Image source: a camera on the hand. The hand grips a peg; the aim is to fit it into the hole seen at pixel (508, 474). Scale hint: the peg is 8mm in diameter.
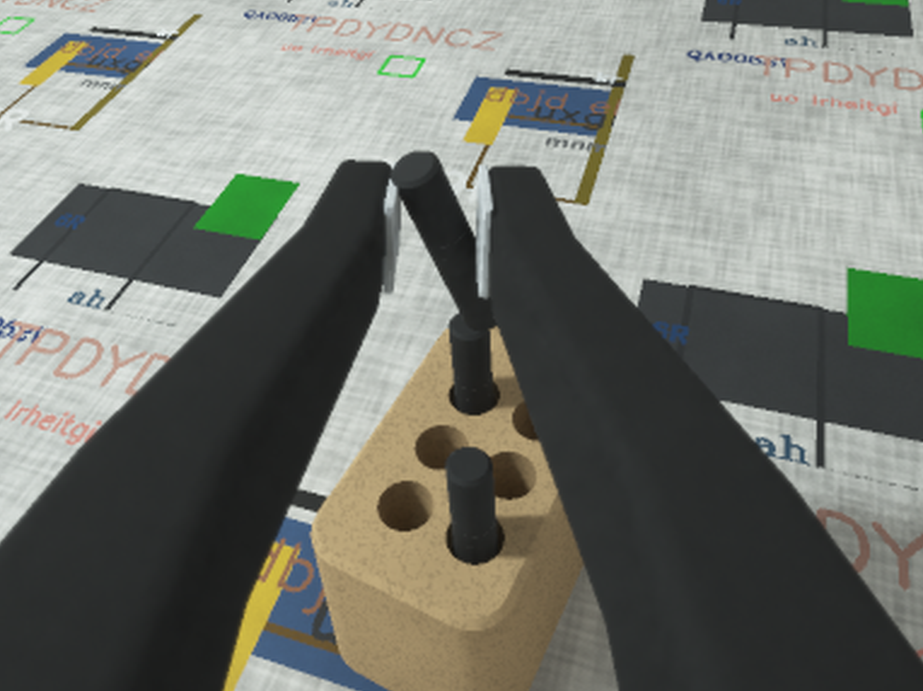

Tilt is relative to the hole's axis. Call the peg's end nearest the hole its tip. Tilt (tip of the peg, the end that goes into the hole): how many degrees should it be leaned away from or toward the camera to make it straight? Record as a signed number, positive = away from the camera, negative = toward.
-7°
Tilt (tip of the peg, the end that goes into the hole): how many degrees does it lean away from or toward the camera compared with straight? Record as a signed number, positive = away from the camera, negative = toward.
7°
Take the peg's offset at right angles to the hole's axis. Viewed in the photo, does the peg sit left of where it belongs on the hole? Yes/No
Yes
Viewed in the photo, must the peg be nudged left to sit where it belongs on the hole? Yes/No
No
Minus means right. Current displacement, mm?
2.5 mm
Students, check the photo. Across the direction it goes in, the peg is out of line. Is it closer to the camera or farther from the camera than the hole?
Farther
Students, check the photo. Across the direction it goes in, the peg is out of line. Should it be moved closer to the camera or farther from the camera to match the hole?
Closer
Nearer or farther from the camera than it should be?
farther
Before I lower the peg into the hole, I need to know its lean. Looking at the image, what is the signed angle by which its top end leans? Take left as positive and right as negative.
15°
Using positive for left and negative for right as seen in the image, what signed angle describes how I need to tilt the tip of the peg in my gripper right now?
15°
